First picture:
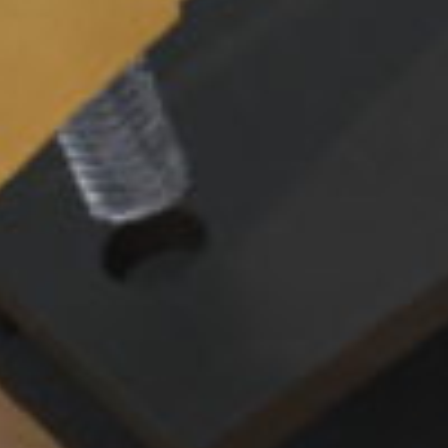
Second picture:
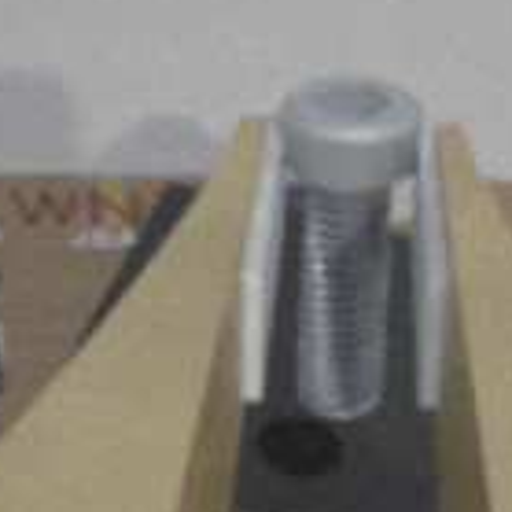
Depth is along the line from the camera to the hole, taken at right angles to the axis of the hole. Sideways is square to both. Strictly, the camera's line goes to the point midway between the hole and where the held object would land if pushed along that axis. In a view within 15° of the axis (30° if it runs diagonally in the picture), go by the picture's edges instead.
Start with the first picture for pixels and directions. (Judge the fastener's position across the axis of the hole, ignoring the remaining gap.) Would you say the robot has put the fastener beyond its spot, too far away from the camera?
No

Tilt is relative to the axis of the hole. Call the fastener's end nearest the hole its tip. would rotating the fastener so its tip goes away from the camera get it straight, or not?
yes

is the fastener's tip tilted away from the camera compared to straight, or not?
no

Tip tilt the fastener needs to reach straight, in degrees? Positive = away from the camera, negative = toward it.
+8°
